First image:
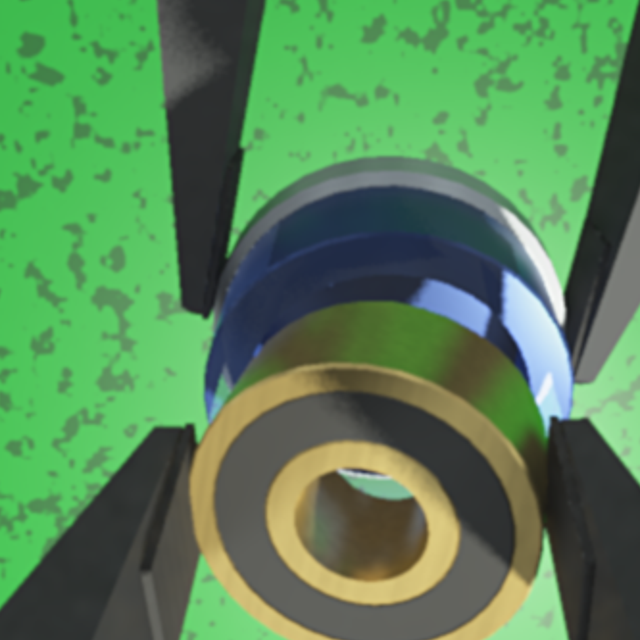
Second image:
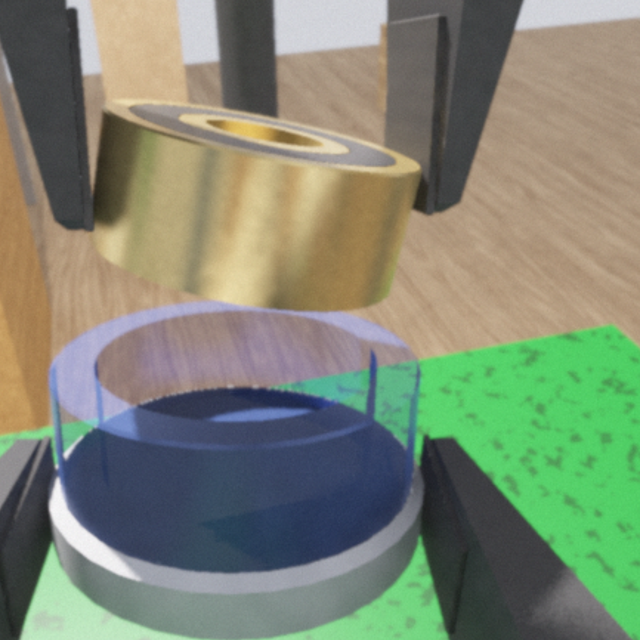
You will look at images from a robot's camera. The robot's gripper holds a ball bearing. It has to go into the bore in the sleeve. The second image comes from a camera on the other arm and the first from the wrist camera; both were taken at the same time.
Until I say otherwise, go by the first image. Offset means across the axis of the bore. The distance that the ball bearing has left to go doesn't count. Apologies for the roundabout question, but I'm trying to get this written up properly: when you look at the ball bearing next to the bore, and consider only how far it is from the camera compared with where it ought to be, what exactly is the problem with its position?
It's too close to the camera
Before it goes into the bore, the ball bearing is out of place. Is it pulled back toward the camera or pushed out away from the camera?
Pulled back
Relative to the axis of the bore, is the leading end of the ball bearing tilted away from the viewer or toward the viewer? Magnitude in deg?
away, 3 deg
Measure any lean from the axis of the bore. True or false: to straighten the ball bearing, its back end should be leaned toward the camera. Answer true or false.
false
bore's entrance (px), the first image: [389, 402]
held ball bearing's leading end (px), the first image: [387, 447]
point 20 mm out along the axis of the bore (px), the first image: [388, 506]
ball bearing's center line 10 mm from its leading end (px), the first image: [369, 501]
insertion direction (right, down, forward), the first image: [-0.02, -0.45, 0.90]
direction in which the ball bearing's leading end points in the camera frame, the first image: [0.16, -0.39, 0.91]
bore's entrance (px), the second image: [236, 356]
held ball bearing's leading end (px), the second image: [242, 253]
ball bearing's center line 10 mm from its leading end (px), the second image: [258, 169]
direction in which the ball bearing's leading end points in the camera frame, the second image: [-0.19, 0.92, 0.34]
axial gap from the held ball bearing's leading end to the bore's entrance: 0.0144 m
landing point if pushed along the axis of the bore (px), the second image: [243, 366]
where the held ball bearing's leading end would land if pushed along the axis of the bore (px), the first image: [387, 377]
